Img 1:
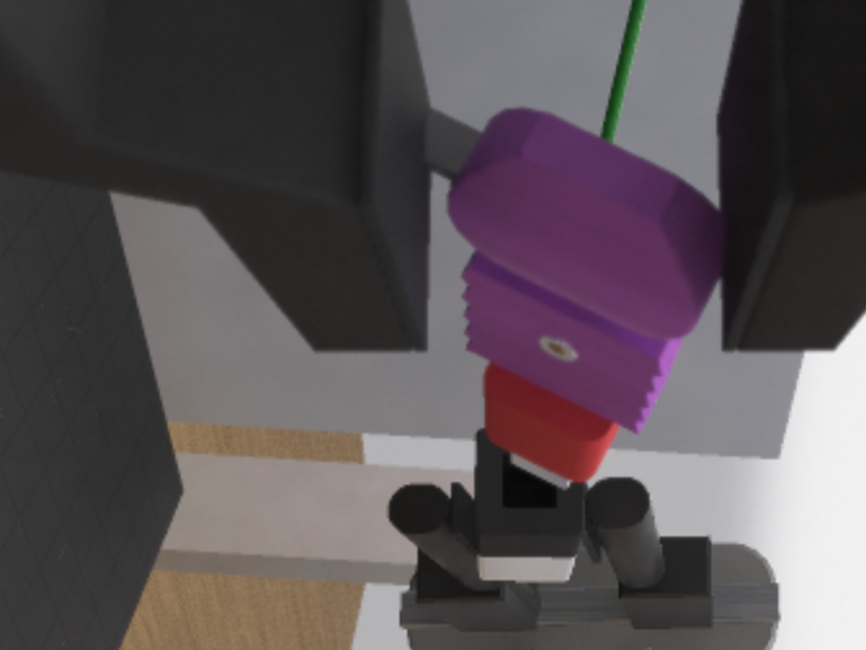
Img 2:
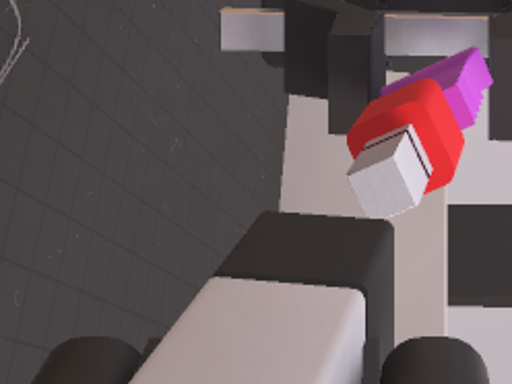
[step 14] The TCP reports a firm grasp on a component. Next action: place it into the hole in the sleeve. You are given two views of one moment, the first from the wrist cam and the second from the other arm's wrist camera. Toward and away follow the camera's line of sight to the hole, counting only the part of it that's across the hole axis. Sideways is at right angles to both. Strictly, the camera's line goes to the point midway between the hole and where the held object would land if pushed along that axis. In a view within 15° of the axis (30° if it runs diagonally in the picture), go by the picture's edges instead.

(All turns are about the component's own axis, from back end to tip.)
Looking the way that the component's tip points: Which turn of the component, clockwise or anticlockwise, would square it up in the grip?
Anticlockwise

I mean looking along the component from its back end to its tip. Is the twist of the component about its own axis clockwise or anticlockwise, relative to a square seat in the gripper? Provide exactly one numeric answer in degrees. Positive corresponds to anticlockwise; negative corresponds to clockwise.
-26

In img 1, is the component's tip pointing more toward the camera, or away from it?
Away

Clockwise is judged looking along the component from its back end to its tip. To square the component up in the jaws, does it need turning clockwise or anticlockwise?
Anticlockwise

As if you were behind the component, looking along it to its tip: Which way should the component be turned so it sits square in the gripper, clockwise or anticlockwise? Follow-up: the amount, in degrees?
26 degrees anticlockwise
